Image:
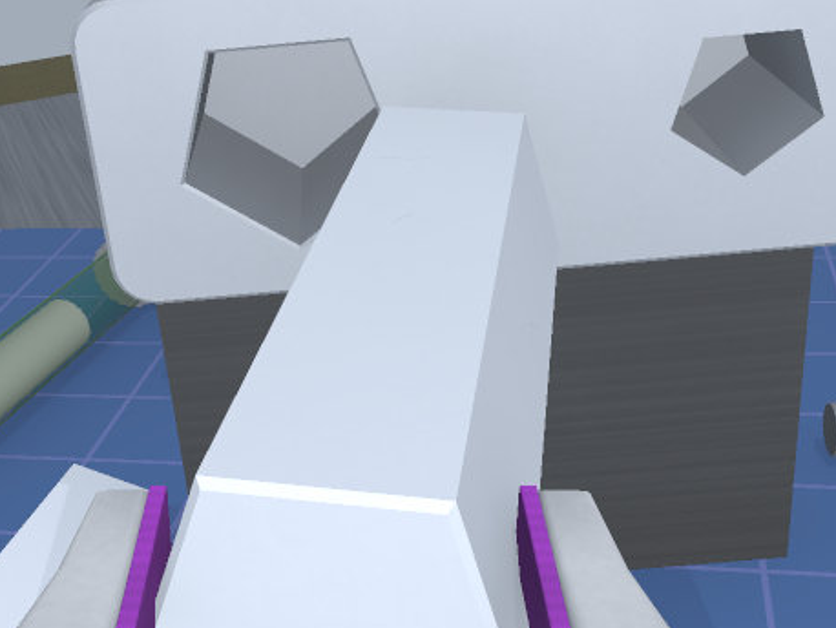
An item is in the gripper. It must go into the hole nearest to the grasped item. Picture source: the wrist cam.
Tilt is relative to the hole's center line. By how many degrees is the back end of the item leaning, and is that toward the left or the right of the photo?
11°, toward the left.

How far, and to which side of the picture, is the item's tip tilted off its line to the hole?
11° to the right

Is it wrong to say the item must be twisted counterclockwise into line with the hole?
No

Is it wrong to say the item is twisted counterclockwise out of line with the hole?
Yes

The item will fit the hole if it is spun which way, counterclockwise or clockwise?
counterclockwise

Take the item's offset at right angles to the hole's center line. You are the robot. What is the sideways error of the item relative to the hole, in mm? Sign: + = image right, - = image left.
+18 mm

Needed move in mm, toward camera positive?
5 mm

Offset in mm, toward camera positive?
-5 mm
